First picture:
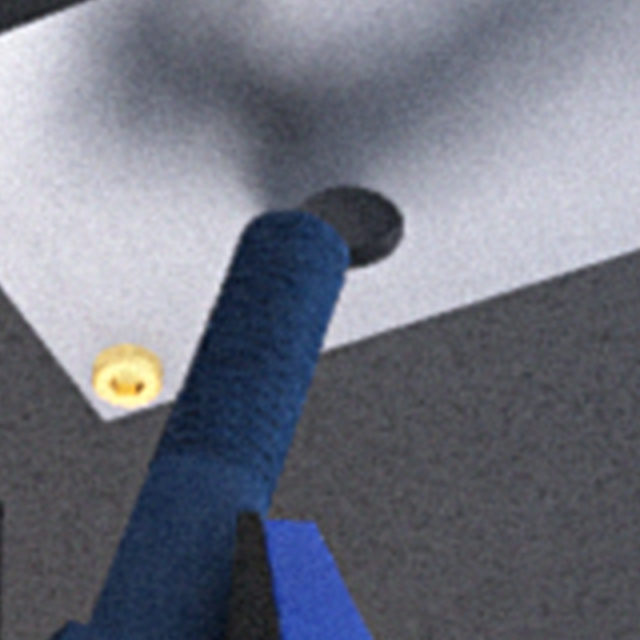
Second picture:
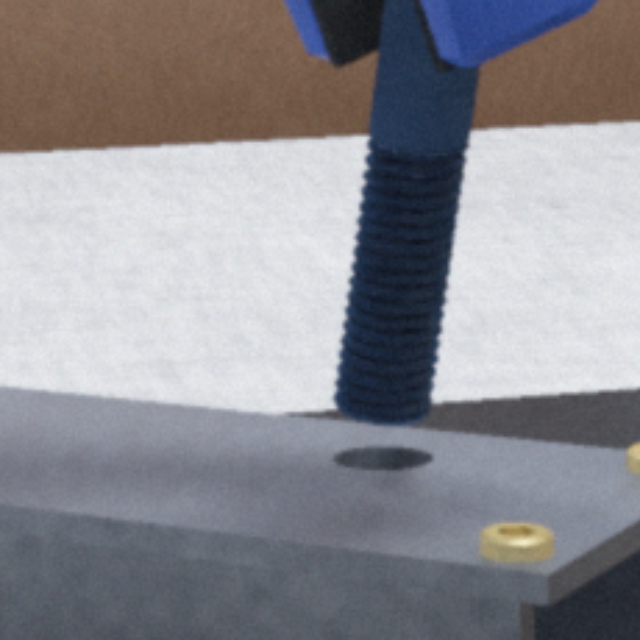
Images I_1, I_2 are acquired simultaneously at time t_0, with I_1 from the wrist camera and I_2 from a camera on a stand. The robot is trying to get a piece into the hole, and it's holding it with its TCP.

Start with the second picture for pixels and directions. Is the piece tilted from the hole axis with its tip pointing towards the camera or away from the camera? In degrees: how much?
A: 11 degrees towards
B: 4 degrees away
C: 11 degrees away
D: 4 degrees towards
C

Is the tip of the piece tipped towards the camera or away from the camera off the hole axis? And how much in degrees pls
11 degrees away

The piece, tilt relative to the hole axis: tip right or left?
left

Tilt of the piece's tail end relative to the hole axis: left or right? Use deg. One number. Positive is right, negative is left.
7

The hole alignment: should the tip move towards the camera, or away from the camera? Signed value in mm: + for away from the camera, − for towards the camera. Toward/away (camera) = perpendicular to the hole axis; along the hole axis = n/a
5.9

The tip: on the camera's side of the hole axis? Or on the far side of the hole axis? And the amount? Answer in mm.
5.9 mm to the camera's side
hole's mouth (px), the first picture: [347, 228]
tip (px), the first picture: [295, 250]
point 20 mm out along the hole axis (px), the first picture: [349, 394]
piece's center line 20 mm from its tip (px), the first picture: [235, 413]
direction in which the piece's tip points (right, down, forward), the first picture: [0.29, -0.58, 0.76]
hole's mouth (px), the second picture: [382, 458]
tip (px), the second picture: [381, 407]
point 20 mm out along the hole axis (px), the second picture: [382, 267]
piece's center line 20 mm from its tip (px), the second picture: [406, 223]
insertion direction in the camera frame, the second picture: [0.06, 0.96, 0.26]
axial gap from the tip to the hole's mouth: 6.8 mm
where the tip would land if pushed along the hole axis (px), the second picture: [381, 472]
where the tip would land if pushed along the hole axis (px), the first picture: [295, 196]
